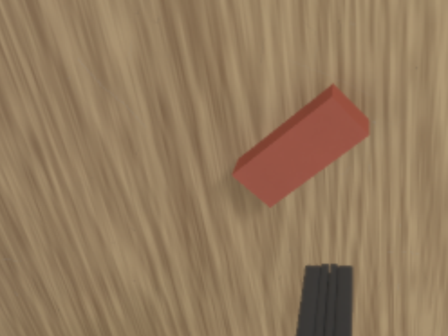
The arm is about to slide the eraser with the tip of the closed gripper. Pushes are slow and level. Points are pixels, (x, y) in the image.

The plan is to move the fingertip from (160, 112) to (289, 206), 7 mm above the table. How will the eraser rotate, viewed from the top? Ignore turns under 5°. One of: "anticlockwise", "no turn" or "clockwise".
anticlockwise
